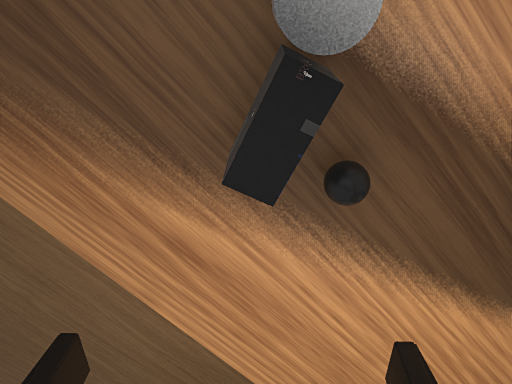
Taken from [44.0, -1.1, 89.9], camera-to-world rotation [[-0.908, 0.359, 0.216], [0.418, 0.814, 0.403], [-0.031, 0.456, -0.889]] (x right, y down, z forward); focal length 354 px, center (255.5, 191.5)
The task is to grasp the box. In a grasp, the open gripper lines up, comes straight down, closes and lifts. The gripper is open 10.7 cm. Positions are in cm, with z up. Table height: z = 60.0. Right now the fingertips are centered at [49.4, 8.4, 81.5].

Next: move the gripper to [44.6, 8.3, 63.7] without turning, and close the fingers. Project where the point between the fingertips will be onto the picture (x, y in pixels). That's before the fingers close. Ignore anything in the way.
[310, 139]

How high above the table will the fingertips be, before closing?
3.7 cm

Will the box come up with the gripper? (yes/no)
no

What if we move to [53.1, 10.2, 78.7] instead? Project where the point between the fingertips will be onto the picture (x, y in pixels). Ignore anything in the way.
[186, 349]

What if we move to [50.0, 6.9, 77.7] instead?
[215, 263]

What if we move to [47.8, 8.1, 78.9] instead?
[273, 285]
